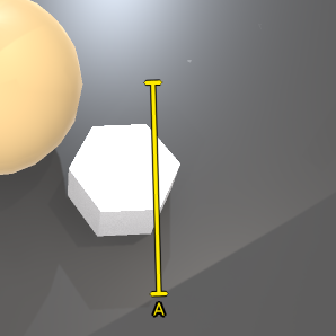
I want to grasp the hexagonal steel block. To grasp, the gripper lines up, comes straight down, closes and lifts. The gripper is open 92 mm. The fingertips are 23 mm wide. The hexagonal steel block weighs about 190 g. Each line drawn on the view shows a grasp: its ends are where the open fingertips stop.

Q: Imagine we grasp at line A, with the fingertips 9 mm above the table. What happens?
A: It's held firmly, and lifts cleanly.
